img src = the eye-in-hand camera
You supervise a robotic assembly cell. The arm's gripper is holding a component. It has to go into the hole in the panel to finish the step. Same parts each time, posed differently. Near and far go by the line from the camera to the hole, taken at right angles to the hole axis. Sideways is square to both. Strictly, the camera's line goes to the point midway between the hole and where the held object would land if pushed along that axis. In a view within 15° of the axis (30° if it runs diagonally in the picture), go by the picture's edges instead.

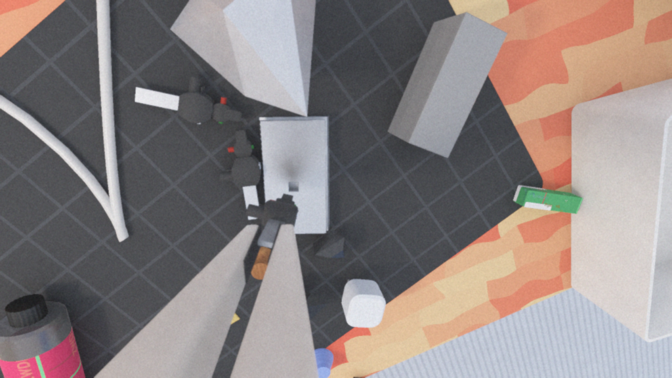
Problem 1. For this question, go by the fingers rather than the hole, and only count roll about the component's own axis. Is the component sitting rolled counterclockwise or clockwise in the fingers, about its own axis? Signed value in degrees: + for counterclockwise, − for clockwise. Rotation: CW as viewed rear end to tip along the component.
-13

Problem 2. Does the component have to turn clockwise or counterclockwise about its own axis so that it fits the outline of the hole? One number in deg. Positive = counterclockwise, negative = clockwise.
13

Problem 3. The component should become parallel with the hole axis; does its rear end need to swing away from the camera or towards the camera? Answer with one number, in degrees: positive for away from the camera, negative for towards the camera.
-1
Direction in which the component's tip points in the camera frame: [0.04, -0.32, 0.95]
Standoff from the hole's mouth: 20.2 mm

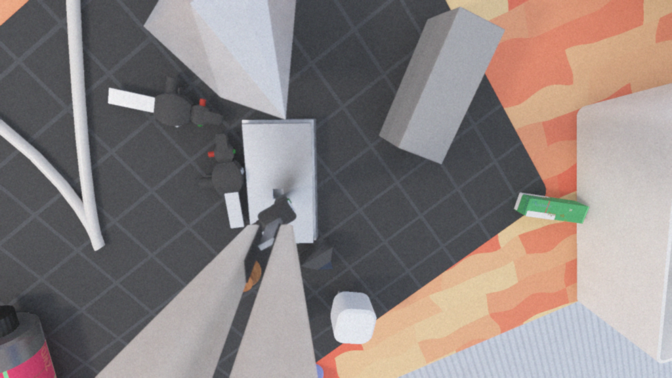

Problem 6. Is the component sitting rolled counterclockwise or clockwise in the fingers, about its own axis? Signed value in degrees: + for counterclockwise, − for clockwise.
30

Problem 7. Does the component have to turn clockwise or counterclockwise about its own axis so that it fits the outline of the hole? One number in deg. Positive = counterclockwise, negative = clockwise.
-30

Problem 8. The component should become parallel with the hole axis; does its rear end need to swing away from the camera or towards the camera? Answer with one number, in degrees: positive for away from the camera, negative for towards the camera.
0
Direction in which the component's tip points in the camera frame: [-0.01, -0.30, 0.95]
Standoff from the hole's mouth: 5.2 mm

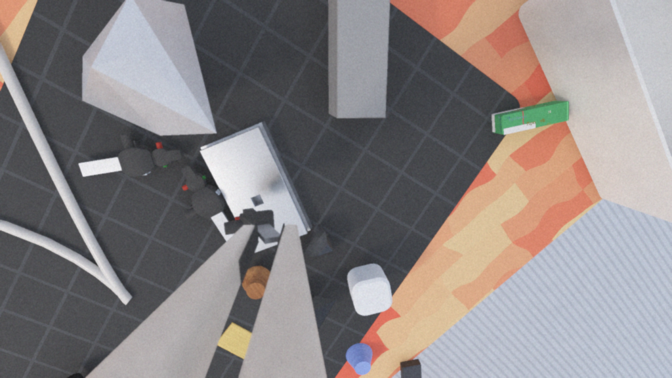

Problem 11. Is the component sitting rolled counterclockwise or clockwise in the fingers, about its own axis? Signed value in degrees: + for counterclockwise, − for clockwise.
2

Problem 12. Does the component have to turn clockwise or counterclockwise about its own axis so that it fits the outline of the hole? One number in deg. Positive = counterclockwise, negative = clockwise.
21

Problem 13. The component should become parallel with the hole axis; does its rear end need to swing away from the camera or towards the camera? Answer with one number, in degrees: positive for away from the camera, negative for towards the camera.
20
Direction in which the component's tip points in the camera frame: [-0.41, -0.14, 0.90]
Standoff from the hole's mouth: 20.9 mm

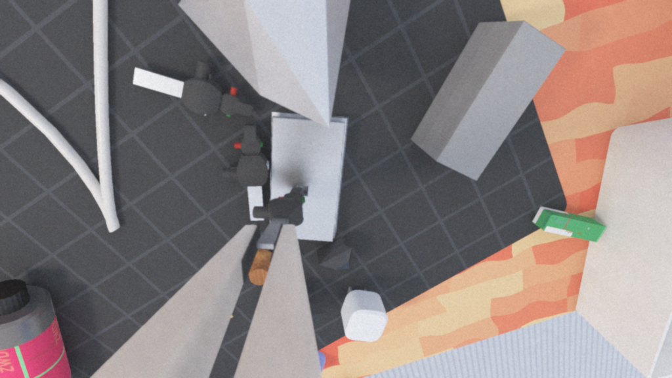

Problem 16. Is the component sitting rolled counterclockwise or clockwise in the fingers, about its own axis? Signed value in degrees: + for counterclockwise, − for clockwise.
2

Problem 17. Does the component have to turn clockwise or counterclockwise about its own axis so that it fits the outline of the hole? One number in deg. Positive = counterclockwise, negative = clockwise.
-7

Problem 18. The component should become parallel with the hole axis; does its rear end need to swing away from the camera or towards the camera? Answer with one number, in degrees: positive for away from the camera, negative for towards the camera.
-3
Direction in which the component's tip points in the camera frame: [0.17, -0.41, 0.90]
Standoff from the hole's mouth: 0.6 mm

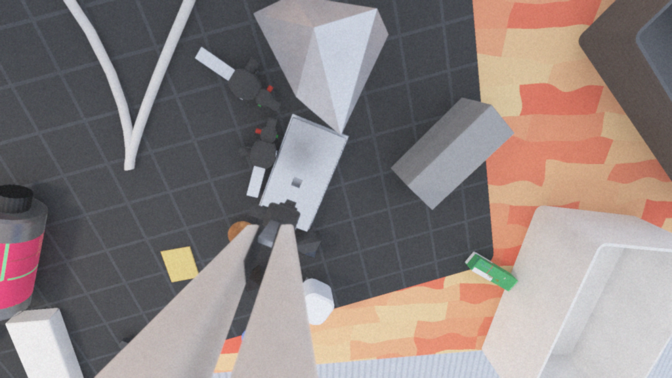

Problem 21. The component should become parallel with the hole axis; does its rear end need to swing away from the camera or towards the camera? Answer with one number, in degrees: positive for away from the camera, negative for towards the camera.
3
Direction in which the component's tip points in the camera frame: [0.07, -0.24, 0.97]

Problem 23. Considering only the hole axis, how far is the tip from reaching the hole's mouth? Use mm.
Hard to tell at this size: probably 34 to 63 mm. A closer look would help.

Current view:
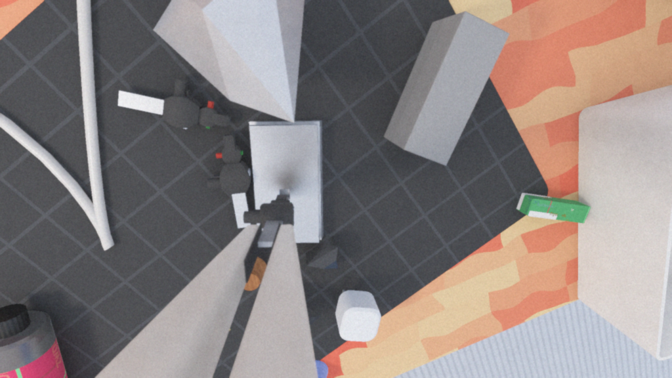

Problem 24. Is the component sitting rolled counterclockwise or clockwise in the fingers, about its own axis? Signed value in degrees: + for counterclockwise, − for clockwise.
0

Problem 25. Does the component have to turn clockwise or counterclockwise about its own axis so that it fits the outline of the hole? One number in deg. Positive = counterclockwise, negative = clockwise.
0

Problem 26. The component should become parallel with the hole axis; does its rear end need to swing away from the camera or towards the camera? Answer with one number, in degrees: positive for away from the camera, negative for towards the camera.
0
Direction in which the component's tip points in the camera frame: [-0.01, -0.31, 0.95]
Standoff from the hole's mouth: 8.5 mm

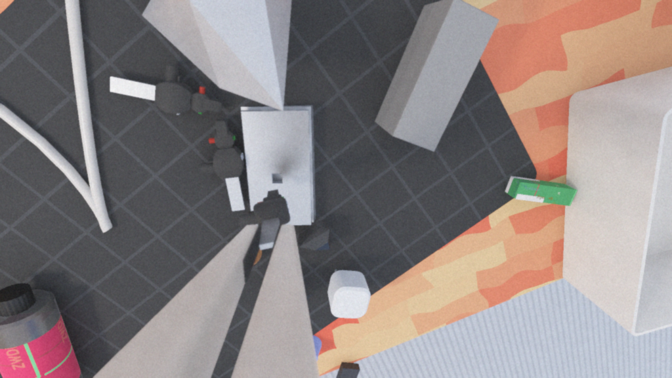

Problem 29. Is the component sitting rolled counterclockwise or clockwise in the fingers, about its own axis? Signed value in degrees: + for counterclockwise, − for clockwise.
10

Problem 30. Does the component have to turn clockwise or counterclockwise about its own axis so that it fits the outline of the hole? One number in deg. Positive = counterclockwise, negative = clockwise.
-10

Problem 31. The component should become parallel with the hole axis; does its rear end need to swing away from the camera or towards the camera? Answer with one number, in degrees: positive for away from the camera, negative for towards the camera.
2
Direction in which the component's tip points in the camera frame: [-0.11, -0.37, 0.92]
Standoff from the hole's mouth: 17.8 mm

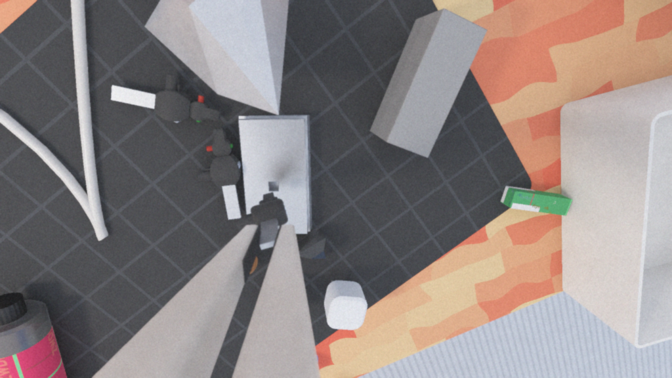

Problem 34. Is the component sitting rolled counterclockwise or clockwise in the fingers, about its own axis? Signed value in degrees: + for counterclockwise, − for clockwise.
12

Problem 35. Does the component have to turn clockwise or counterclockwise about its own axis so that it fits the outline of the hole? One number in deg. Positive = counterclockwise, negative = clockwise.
-13
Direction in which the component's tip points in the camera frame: [-0.16, -0.34, 0.93]
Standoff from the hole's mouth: 18.1 mm
